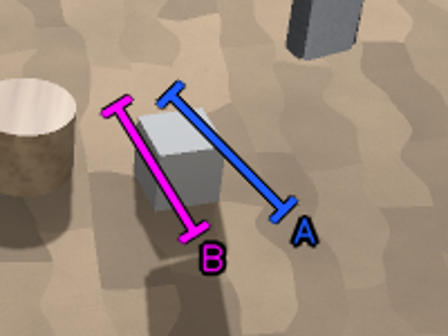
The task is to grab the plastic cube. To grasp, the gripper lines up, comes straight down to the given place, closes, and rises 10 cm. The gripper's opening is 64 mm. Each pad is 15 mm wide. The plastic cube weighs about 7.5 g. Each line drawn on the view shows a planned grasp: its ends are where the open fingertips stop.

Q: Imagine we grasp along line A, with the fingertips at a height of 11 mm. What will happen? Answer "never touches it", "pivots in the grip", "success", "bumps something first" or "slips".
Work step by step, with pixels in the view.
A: Open fingertips: [170, 94] and [283, 209]
Way in: clear.
The fingers overlap it by 9 mm from their tips.
Width at the pads: 20 mm
Once gripped, the pads press on it about 5° from head-on.
Weight: about 7.5 g
Center of mass: [178, 159], 9 mm horizontally from the middle of where it's gripped
The pads can hold that.
Answer: success
